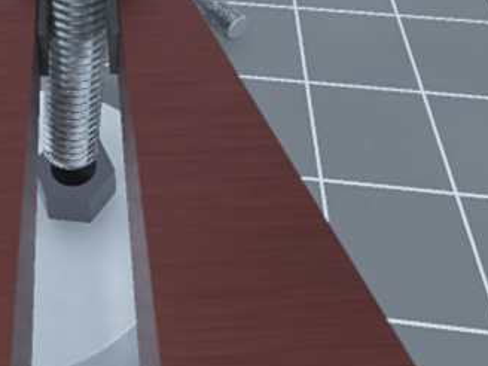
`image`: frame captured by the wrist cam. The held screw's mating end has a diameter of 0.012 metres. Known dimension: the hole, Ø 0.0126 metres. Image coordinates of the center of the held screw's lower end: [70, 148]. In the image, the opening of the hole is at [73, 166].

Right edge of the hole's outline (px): [96, 163]
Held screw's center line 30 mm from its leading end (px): [75, 36]
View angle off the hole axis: 34.0°
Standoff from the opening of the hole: 34.7 mm
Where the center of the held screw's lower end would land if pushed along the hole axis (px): [78, 232]
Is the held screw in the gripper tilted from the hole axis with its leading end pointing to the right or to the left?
Left
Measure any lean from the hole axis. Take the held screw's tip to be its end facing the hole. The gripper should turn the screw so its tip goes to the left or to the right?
So the tip goes to the right.
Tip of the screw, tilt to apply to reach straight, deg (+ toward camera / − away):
-6.5°
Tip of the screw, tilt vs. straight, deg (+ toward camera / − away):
6.5°
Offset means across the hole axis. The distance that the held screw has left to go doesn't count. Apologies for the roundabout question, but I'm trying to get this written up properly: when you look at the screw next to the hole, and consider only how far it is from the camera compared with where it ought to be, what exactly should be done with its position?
Move it farther from the camera
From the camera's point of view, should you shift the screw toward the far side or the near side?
The far side
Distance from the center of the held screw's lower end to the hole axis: 19.0 mm
